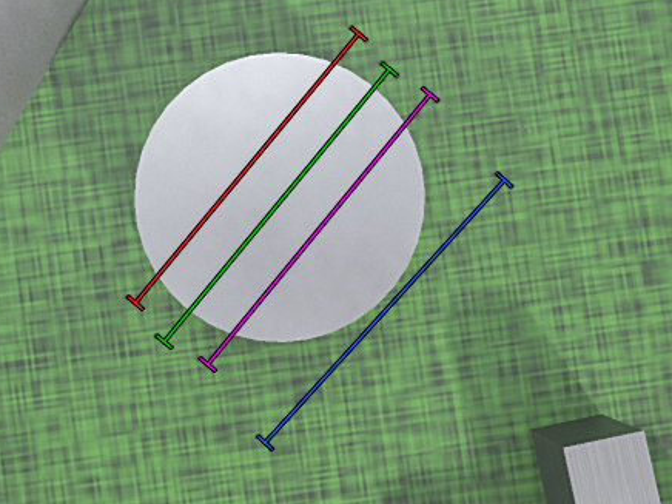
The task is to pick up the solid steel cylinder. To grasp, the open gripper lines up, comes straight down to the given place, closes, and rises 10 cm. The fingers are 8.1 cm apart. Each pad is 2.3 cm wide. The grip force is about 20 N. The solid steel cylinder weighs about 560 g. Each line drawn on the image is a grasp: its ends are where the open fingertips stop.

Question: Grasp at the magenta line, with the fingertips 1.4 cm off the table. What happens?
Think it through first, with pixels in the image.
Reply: Open fingertips: [207, 364] and [430, 94]
Way in: clear.
The fingers overlap it by 0.9 cm from their tips.
Width at the pads: 6.3 cm
Once gripped, the pads press on it head-on.
Weight: about 560 g
Center of mass: [280, 202], 1.1 cm horizontally from the middle of where it's gripped
The pads can hold that.
Answer: It's held firmly, and lifts cleanly.
